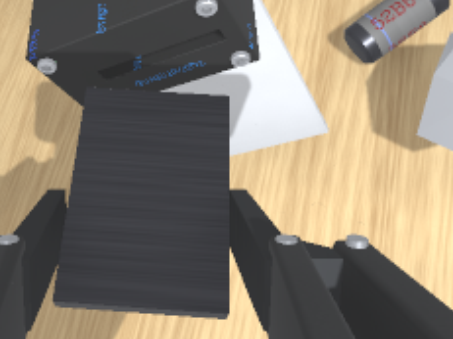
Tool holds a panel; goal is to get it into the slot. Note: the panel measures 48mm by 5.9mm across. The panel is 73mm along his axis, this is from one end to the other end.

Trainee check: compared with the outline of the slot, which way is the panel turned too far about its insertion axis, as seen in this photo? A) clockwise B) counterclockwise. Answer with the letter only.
A
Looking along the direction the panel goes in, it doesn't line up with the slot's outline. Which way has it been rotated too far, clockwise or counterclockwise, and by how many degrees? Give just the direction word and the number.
clockwise 29
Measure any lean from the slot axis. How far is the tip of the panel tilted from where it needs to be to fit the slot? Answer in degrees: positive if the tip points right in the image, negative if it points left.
+4°
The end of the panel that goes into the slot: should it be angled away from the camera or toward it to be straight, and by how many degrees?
Toward the camera, 2°
